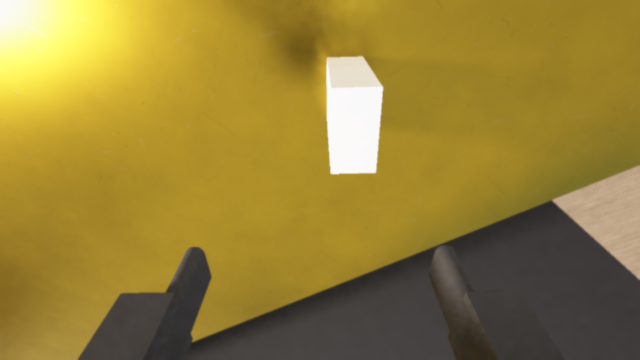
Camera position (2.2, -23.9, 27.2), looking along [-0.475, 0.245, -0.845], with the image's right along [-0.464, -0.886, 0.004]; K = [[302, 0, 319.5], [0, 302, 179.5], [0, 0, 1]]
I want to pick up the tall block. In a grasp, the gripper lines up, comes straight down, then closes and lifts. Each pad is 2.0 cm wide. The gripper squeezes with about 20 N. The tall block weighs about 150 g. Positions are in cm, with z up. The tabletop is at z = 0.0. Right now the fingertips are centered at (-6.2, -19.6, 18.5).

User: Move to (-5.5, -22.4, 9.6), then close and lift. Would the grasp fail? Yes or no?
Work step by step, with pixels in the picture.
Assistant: Open fingertips: (281, 132) and (426, 131)
Their height above the table: 9.6 cm
Way in: clear.
Between the pads: nothing. They close 0.2 cm short of it.
Answer: Yes
